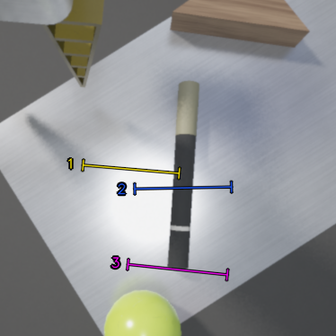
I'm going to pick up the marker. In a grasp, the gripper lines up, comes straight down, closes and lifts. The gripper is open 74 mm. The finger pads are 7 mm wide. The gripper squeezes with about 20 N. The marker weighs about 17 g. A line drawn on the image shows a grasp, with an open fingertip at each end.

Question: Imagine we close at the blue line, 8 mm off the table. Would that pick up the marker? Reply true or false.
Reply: true
